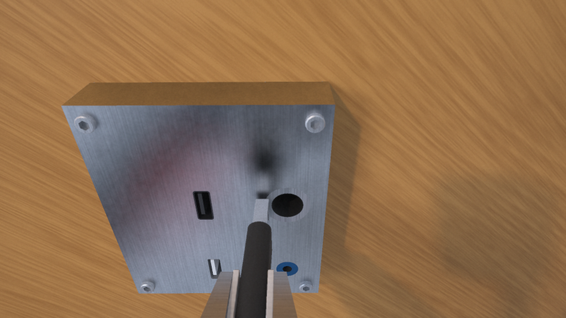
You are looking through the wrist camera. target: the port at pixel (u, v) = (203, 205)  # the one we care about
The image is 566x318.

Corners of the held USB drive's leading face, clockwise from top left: x=255, y=198, x=269, y=198, x=270, y=222, x=257, y=222
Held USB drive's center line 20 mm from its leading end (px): x=258, y=259
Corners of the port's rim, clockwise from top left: x=193, y=192, x=208, y=192, x=212, y=218, x=199, y=218
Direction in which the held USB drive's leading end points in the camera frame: [0.03, -0.61, 0.80]
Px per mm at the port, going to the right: 2.9
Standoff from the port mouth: 1 mm
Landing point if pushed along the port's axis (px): x=263, y=208
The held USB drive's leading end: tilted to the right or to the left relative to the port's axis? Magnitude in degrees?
0.9° right
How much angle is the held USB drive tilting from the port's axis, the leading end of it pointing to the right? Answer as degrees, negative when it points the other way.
0.9
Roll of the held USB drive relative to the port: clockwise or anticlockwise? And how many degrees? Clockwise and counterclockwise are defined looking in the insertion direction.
0.3° clockwise
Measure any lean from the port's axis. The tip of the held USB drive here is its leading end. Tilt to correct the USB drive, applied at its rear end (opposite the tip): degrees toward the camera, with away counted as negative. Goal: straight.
3.1°
